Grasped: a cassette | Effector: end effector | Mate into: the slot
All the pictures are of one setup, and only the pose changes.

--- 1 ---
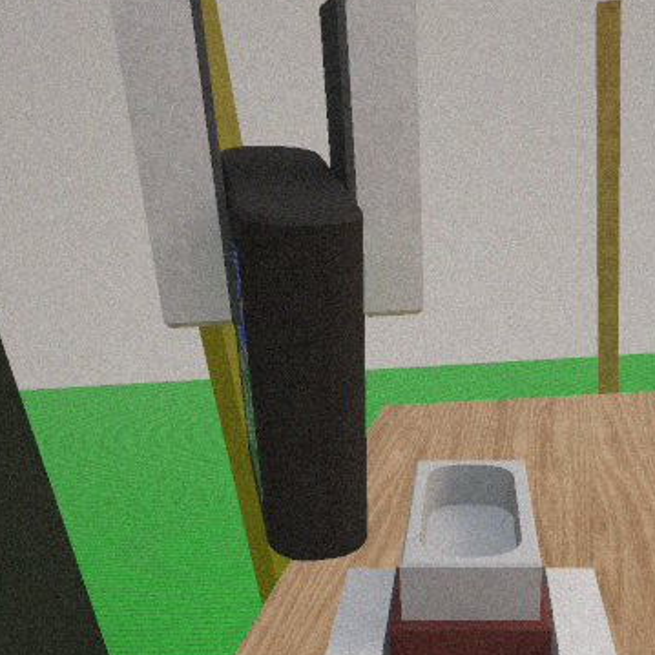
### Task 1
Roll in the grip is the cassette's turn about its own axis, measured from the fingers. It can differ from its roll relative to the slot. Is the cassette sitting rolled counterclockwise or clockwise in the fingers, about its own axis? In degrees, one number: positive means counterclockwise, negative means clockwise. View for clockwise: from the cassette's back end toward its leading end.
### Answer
0

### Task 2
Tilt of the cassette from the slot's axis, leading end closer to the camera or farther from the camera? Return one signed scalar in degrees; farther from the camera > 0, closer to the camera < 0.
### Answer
10

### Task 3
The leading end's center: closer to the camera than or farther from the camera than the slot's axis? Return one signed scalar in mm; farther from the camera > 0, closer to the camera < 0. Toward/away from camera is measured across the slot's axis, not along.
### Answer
-0.8

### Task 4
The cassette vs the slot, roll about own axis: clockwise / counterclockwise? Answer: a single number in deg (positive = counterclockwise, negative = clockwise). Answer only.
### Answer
18

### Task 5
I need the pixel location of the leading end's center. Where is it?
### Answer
(304, 493)

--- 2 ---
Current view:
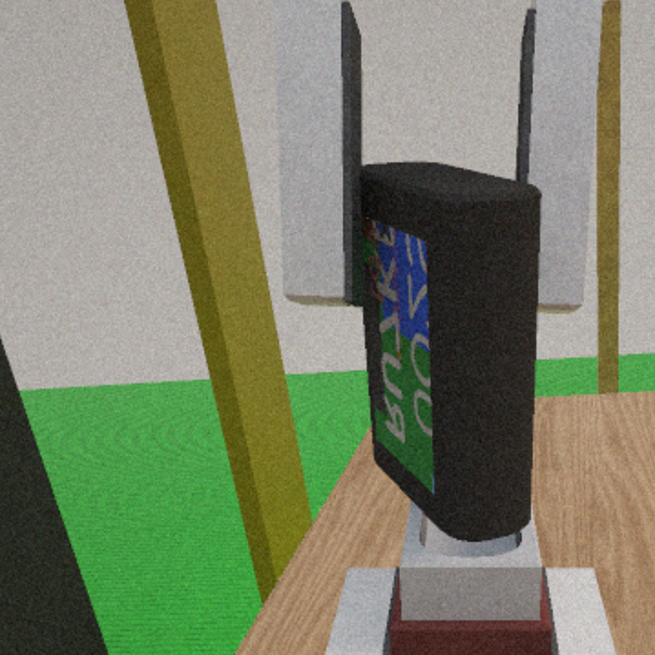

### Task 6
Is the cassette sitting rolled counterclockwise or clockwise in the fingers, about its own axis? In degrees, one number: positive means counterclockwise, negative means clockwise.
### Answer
26

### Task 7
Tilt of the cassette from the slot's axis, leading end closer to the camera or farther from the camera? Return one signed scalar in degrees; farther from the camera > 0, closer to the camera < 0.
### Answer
4

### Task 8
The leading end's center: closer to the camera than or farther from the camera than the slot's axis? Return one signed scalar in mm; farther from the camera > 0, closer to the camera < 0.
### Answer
0.2

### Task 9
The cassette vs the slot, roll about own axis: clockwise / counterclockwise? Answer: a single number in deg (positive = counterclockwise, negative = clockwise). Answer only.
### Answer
26

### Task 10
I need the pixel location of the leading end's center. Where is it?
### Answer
(446, 489)
